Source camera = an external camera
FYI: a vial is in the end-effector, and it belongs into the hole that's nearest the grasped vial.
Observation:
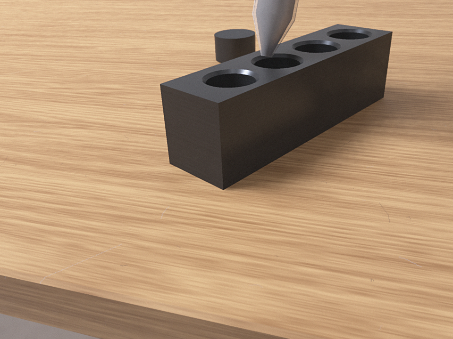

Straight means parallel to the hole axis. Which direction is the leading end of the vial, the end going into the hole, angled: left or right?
left
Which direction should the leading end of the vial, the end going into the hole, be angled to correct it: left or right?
right
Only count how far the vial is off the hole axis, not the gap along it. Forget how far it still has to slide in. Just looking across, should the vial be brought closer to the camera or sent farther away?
closer
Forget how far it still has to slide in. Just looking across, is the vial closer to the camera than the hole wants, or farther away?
farther away
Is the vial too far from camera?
Yes
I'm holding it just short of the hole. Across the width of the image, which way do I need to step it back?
To the right.
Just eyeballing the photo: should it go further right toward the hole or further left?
It should go further right.
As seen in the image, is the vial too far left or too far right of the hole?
Too far left
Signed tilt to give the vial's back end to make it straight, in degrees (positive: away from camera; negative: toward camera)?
-19°
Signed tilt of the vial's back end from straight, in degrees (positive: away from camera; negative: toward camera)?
+19°
